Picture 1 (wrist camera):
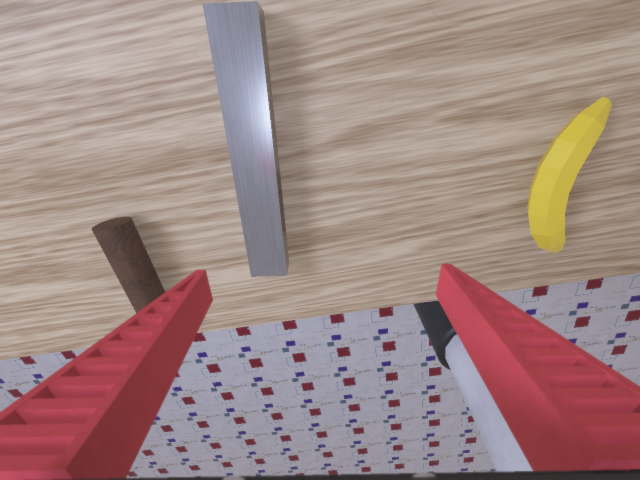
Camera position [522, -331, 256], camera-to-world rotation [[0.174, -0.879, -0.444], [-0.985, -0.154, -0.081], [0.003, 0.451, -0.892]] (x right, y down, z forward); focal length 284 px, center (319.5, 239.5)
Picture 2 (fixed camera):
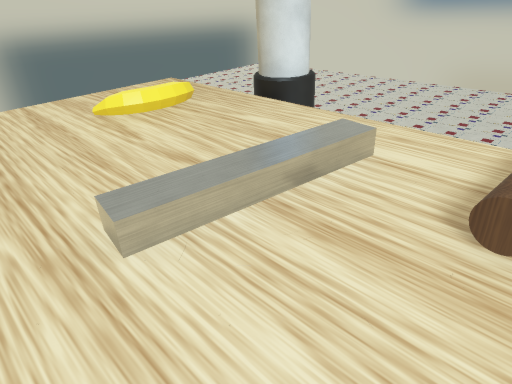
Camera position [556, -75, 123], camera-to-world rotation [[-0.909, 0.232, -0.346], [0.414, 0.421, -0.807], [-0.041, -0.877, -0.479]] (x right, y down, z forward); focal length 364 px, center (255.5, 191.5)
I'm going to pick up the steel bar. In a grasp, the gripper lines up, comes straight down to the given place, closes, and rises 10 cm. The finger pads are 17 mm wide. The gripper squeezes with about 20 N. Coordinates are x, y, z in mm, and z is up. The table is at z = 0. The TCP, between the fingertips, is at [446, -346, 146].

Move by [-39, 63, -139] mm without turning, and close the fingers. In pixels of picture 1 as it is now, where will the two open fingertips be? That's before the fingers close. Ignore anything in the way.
[193, 222] and [305, 219]

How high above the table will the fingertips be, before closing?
7 mm

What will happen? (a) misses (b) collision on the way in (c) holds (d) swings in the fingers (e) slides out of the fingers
d

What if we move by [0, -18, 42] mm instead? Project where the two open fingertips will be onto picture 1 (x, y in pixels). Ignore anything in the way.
[219, 365] and [534, 359]

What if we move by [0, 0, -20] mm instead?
[222, 262] and [424, 257]

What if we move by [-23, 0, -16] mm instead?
[219, 301] and [412, 297]

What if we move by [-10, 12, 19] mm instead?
[164, 327] and [418, 322]
